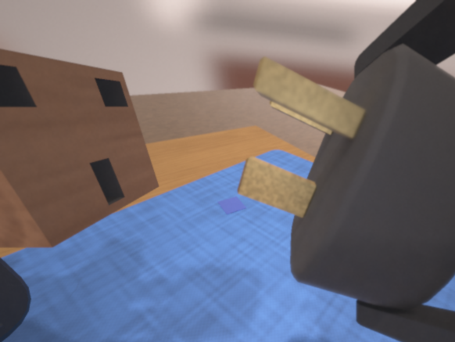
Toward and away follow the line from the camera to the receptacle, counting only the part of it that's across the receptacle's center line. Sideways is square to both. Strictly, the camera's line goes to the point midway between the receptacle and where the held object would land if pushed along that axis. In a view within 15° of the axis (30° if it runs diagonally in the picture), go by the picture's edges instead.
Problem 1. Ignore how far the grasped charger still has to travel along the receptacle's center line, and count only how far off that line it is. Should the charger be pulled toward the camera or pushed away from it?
pushed
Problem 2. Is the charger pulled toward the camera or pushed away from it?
pulled
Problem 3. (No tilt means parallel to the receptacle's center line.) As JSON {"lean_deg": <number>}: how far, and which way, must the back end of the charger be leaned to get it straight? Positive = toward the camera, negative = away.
{"lean_deg": 3}
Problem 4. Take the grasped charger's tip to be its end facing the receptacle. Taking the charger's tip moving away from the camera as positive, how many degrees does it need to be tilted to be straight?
3°
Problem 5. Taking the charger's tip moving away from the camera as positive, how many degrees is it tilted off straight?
-3°
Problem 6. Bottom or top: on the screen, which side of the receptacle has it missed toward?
top
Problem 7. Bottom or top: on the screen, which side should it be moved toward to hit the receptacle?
bottom
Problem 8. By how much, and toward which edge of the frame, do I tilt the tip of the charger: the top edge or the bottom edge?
21° toward the bottom edge
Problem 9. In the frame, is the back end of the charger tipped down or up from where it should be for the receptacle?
down
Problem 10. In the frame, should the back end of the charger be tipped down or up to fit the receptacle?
up
